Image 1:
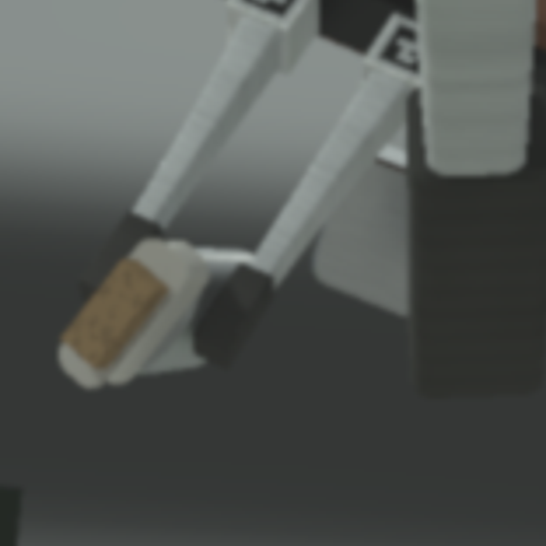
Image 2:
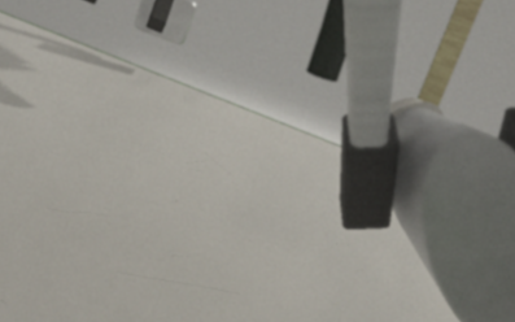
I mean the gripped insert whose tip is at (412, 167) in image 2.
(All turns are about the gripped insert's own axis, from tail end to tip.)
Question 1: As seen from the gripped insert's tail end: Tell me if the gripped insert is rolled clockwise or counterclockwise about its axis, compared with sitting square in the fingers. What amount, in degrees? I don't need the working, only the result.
16° counterclockwise
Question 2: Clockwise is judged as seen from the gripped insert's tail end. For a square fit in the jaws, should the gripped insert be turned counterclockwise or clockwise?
Clockwise
